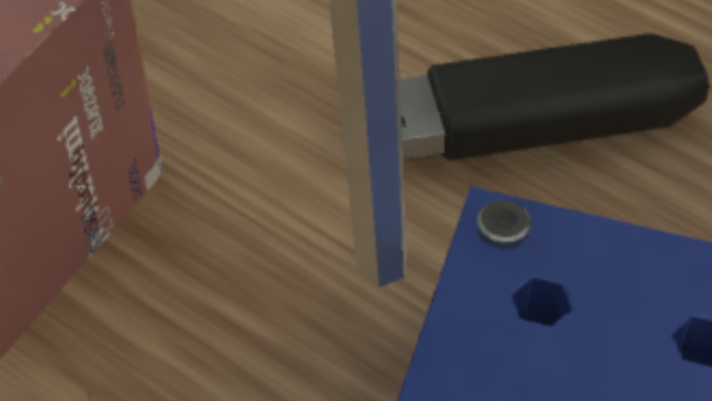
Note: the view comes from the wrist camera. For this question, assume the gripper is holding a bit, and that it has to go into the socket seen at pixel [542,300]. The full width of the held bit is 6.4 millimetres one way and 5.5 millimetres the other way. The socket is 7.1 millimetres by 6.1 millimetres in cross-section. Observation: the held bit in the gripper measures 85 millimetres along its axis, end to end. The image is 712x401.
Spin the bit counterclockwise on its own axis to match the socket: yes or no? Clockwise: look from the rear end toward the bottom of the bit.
Yes
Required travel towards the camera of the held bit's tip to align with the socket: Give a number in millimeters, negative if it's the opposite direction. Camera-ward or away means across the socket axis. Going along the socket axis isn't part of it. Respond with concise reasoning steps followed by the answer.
Bottom at [382, 265], socket at [542, 300]
Gap along the axis ≈ 0.5 mm
Pushed straight in, it lands at [382, 267]
Its miss has a component of 18.0 px away from the camera
Scale that way ≈ 6.98 px/mm
Offset = 18.0 / 6.98 = 2.6 mm
So: 2.6
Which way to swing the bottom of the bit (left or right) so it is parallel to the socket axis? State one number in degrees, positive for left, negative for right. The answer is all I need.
2
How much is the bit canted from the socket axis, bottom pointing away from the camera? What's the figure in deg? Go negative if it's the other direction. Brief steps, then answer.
If it were straight, the bit would be seen about 36° from end-on
It's seen about 29° from end-on
Its rear end leans 36 - 29 = 7° towards the camera, so its bottom points away from the camera
So: 7
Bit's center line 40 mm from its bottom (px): [367, 56]
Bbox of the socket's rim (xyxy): [513, 276, 571, 324]
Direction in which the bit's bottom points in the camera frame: [0.05, 0.50, 0.87]
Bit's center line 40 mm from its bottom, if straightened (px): [384, 16]
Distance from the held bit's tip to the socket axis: 19.0 mm
